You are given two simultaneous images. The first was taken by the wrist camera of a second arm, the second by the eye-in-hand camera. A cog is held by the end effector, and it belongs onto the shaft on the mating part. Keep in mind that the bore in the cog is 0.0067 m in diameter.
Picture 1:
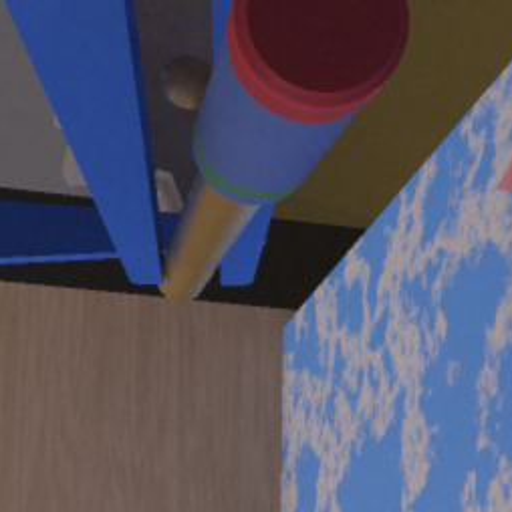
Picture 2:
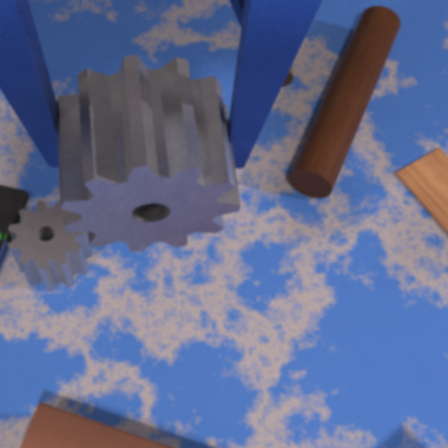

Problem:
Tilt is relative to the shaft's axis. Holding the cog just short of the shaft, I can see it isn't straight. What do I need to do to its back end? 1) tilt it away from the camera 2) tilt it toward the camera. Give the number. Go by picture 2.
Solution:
1
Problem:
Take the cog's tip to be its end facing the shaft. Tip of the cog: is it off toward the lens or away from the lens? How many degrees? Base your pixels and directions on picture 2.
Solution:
Away from the lens, 3°
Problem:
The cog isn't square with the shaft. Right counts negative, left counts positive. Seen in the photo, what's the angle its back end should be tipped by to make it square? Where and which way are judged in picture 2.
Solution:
4°
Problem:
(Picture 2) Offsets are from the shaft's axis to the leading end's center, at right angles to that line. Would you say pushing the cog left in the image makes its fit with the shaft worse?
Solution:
Yes
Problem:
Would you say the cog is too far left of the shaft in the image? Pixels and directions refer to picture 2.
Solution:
Yes
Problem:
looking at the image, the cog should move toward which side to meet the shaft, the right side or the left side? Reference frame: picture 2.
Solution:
the right side
